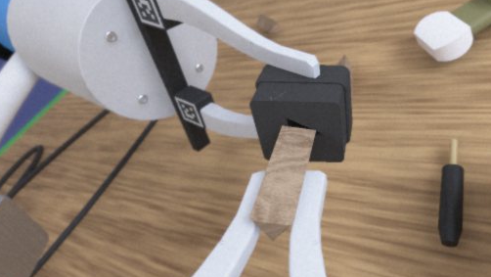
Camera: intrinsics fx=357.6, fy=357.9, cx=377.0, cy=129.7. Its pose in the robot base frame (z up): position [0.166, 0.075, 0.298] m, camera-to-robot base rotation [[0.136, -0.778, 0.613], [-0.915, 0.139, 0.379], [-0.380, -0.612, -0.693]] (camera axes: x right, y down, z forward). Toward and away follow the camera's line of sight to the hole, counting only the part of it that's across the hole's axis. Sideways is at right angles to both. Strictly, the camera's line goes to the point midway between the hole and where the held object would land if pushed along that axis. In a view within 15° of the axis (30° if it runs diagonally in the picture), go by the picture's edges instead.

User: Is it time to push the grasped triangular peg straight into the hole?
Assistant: Not yet. Roll the grasped triangular peg 21° clockwise, as seen from its back end. Then slide it straight in.

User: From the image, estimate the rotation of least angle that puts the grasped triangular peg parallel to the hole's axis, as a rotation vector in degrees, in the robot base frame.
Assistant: [0, 0, 0]

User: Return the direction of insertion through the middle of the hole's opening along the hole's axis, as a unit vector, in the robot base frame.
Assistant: [0.97, 0.17, -0.15]
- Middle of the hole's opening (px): (299, 133)
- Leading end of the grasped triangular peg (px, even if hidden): (299, 134)
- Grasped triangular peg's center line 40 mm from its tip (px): (273, 222)
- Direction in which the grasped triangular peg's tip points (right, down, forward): [0.02, -0.64, 0.77]
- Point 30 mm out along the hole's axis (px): (281, 195)

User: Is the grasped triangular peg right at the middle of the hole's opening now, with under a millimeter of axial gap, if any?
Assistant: Yes
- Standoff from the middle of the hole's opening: 0.2 mm
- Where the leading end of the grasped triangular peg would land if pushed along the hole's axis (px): (299, 133)
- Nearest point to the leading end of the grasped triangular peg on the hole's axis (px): (299, 134)
